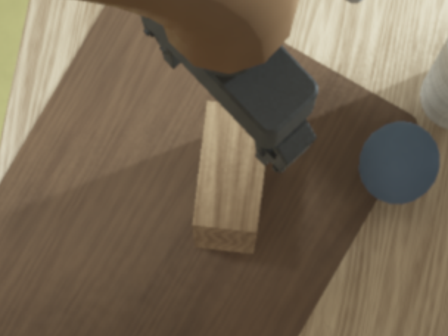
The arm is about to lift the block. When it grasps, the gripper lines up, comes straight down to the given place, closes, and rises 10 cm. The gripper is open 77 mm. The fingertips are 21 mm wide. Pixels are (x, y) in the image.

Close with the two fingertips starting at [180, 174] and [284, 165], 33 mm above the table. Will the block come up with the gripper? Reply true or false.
true
